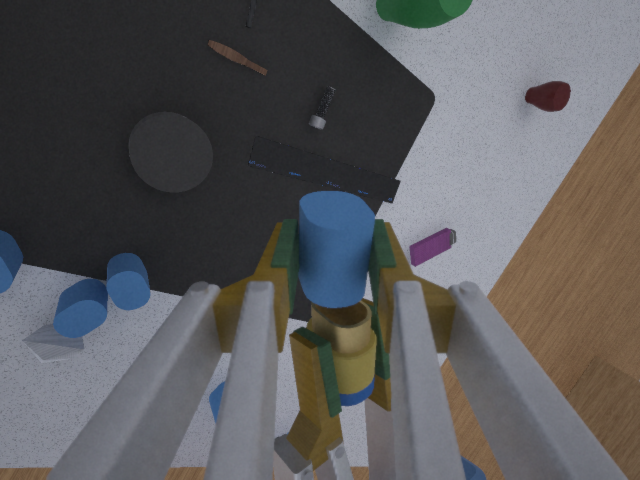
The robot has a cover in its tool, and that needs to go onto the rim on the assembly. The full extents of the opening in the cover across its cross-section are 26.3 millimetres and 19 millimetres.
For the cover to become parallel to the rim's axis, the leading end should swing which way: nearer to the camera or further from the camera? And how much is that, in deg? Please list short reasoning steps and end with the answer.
If it were straight, the cover would be seen about 56° from end-on
It's seen about 53° from end-on
Its rear end leans 56 - 53 = 3° nearer to the camera, so its leading end points further from the camera
Final answer: Nearer, 3°
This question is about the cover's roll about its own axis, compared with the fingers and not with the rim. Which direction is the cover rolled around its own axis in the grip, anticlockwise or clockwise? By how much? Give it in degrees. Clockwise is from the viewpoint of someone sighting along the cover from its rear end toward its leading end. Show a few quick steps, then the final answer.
Across its leading end, its midline runs from [301, 285] to [359, 278]
Square in the fingers, that would run from [300, 280] to [361, 283]
So it's rolled about 16° anticlockwise
Final answer: Anticlockwise, 16°
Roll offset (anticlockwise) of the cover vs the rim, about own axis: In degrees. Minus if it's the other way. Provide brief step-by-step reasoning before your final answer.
Across its leading end, its midline runs from [301, 285] to [359, 278]
Matched to the rim, that would run from [306, 292] to [353, 272]
So it's rolled about 23° clockwise
Final answer: -23
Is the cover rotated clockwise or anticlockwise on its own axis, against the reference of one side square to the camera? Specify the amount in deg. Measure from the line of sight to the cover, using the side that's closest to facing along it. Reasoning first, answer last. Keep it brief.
Across its leading end, its midline runs from [301, 285] to [359, 278]
Square to the camera, that would run from [300, 279] to [361, 284]
So it's rolled about 18° anticlockwise
Final answer: Anticlockwise, 18°
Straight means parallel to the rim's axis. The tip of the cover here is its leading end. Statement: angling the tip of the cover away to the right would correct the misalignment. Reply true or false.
true
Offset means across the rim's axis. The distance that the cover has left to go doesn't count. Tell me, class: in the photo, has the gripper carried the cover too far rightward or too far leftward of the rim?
It has carried it too far leftward.
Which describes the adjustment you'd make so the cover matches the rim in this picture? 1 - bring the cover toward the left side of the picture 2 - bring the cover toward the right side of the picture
2
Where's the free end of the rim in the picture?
[340, 307]
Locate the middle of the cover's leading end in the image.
[330, 281]
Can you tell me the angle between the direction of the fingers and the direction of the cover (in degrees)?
88°
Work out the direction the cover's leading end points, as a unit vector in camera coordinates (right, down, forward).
[-0.06, 0.86, 0.50]
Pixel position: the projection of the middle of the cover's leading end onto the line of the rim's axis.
[341, 283]
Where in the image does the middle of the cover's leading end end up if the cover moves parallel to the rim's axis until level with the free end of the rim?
[331, 305]
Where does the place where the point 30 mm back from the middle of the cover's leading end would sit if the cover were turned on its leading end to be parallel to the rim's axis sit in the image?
[330, 208]
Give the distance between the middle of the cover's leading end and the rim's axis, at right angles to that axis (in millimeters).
3.9 mm
